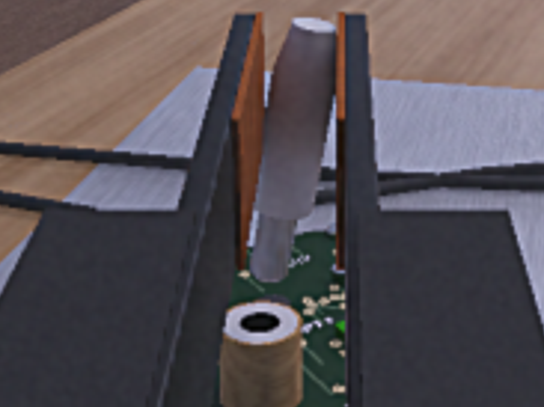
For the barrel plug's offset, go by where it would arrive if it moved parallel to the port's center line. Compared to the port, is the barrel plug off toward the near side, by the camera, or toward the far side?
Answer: Toward the near side, 3 mm.

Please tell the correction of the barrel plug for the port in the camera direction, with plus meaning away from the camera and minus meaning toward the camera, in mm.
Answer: +3 mm

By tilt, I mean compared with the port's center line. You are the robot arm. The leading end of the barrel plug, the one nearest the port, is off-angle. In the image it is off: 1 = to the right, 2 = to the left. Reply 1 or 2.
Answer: 2

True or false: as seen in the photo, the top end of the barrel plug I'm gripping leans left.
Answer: False

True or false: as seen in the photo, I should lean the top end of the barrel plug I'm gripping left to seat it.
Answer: True

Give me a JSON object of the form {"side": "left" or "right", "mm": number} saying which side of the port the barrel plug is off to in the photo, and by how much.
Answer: {"side": "right", "mm": 1}
